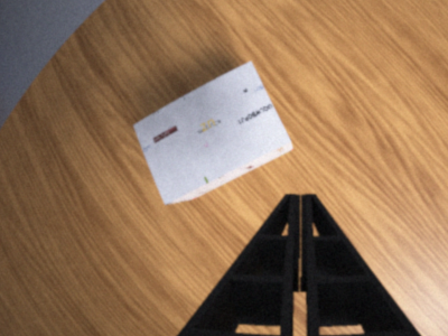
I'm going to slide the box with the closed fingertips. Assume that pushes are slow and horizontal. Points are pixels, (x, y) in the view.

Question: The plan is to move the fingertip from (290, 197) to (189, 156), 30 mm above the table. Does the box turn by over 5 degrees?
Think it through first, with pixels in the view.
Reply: In the view, it goes mostly left.
The center of mass is at (217, 137).
The push's line passes below the center of mass.
Pushing left, below the center of mass, turns it clockwise.
Answer: Yes
